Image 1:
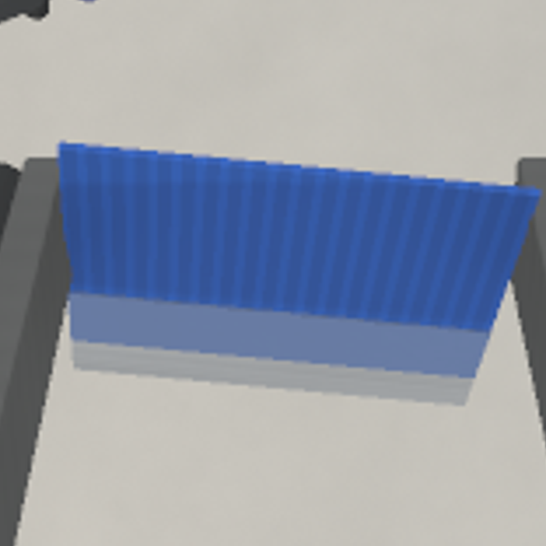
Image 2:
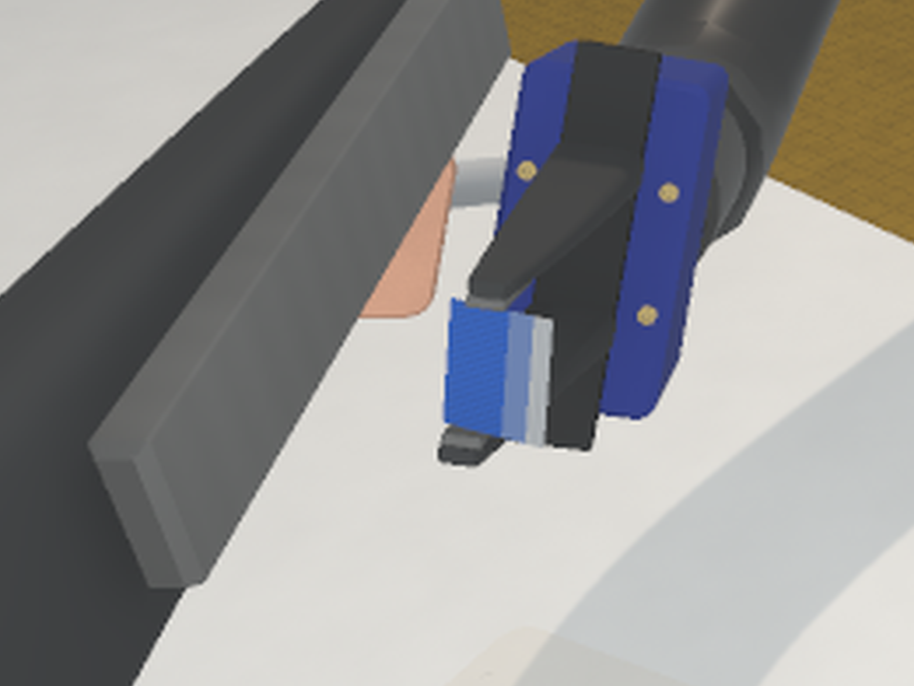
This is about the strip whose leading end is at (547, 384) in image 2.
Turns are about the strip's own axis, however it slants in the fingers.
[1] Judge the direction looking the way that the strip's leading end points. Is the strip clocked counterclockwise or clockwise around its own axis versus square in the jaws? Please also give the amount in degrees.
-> Clockwise, 4 degrees
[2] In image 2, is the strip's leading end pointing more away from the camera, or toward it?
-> Toward
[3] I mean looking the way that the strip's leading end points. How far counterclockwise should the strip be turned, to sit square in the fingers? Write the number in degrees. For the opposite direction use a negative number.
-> 4
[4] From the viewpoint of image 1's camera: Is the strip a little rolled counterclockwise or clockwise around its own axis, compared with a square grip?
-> Clockwise
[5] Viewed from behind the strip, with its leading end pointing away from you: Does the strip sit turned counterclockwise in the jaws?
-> No
